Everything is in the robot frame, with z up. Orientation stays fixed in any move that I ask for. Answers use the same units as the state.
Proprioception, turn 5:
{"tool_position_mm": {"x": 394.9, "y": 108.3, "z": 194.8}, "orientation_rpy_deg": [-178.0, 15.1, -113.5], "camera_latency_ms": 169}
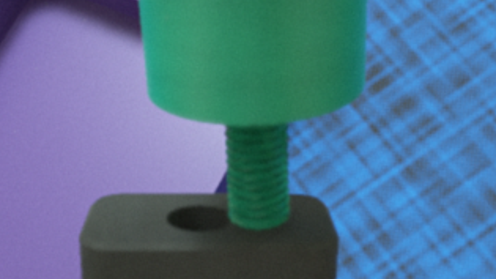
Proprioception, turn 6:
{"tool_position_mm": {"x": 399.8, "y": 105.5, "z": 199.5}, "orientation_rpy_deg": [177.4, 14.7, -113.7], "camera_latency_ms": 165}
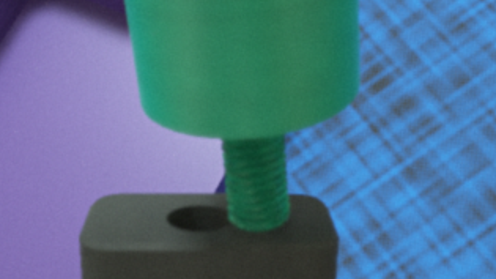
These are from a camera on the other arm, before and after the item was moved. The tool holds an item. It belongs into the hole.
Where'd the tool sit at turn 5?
{"x": 394.9, "y": 108.3, "z": 194.8}
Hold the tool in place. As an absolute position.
{"x": 399.8, "y": 105.5, "z": 199.5}
